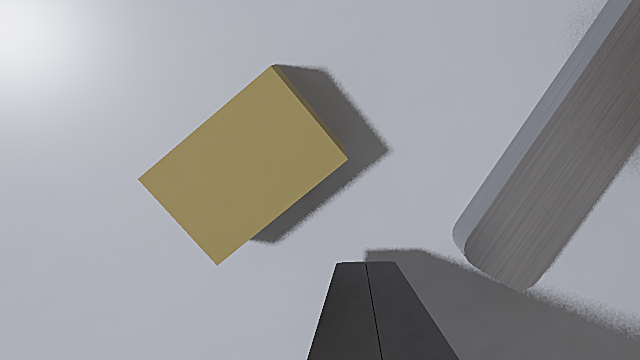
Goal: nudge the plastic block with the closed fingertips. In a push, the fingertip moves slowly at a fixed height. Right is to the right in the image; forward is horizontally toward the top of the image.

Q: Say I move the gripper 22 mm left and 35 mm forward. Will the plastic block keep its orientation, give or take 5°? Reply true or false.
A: false
